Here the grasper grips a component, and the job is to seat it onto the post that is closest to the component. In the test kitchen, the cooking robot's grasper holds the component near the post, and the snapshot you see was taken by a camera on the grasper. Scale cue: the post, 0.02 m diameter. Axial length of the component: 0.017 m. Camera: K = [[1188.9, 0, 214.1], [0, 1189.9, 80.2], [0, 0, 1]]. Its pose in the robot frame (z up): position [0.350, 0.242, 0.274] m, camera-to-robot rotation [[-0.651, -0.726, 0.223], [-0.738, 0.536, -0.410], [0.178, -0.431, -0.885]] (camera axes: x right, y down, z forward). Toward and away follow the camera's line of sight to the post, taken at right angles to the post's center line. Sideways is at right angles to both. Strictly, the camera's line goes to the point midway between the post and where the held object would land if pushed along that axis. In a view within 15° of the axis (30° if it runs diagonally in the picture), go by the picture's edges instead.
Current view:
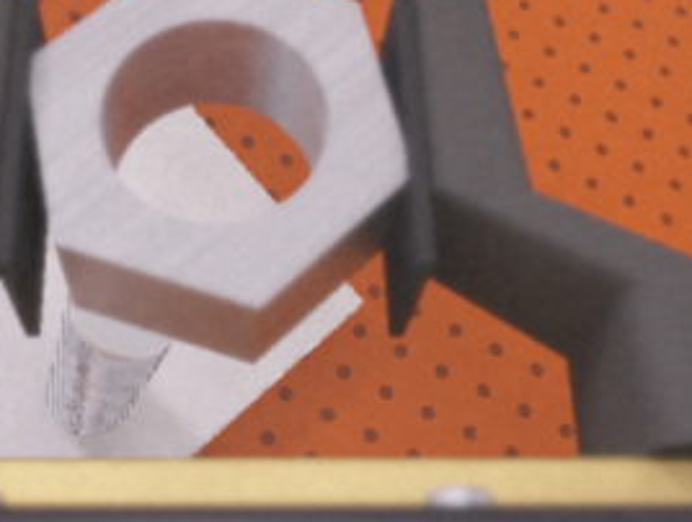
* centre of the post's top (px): (128, 301)
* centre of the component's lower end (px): (214, 192)
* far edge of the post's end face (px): (151, 253)
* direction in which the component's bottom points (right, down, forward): [0.00, 0.49, 0.87]
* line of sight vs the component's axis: 24°
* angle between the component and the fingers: 90°
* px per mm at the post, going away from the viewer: 6.0
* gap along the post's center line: 76.5 mm
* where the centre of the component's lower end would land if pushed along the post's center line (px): (129, 359)
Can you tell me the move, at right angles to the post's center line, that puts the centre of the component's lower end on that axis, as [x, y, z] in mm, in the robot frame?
[7.4, -5.9, 0.0]
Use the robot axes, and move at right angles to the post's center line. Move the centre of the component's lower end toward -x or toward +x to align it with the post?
+x
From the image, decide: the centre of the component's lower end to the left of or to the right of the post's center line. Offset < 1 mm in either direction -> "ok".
right
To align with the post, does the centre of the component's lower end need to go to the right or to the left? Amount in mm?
4.1 mm left
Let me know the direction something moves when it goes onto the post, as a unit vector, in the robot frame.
[0.00, 0.00, -1.00]
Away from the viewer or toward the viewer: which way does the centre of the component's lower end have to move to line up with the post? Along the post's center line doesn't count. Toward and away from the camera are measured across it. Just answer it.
away
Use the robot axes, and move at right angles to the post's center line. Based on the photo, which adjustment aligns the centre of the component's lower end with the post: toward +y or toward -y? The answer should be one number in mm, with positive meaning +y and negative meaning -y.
-5.9
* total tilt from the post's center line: 11°
